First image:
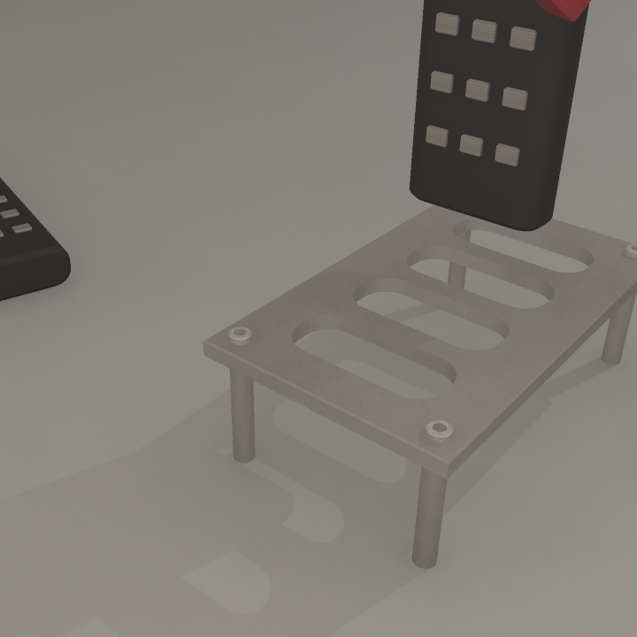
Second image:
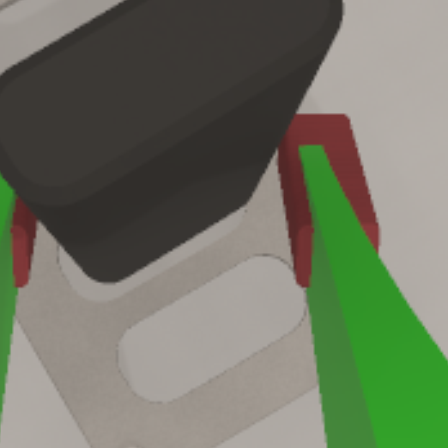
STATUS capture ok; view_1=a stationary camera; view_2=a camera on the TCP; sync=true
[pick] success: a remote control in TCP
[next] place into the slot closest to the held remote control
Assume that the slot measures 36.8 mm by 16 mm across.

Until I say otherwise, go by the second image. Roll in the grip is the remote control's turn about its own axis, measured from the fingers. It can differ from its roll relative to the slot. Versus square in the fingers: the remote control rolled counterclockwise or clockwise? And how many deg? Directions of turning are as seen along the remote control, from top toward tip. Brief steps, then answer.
Across its tip, its midline runs from (85, 258) to (239, 164)
Square in the fingers, that would run from (72, 211) to (253, 211)
So it's rolled about 32° counterclockwise
Final answer: 32° counterclockwise
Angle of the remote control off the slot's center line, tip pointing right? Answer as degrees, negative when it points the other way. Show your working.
Tip at (162, 212)
50 mm back along its center line: (162, 171)
If it were straight, that would be at (162, 171)
The difference has a component of 0.0 px right
At about 7.4 px/mm, that's 0.0 / 7.4 = 0.0 mm
Its top leans asin(0.0 / 50) = 0° that way
Final answer: 0
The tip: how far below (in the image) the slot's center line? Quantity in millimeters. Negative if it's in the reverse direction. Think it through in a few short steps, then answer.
Tip at (162, 212), slot at (152, 228)
Gap along the axis ≈ 16.9 mm
Pushed straight in, it lands at (162, 222)
Its miss has a component of 5.9 px up in the image
Scale that way ≈ 5.37 px/mm
Offset = 5.9 / 5.37 = 1.1 mm
Final answer: -1.1
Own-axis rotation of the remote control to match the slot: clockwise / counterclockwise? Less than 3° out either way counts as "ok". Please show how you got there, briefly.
Across its tip, its midline runs from (85, 258) to (239, 164)
Matched to the slot, that would run from (83, 256) to (240, 166)
So it's rolled about 1° counterclockwise
Final answer: ok
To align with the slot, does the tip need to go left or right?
left
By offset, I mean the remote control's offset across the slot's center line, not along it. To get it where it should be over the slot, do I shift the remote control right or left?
left
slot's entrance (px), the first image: (478, 275)
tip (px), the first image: (478, 207)
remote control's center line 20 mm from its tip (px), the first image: (488, 123)
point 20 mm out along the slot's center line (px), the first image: (488, 197)
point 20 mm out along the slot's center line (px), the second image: (151, 216)
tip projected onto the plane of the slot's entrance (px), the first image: (470, 272)
